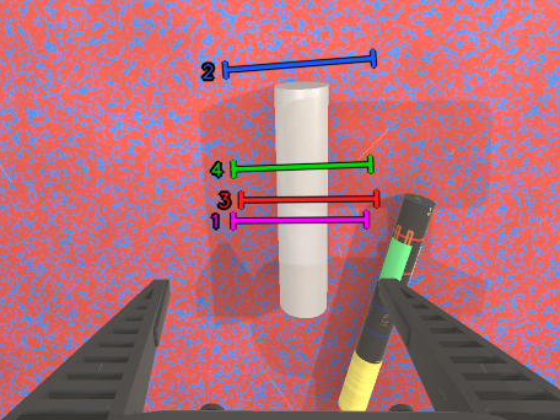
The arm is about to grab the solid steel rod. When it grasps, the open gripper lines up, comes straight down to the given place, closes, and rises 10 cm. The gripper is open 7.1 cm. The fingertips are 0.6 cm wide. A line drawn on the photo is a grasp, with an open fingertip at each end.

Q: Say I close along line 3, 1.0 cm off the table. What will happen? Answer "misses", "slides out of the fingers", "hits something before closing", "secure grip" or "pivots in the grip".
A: secure grip
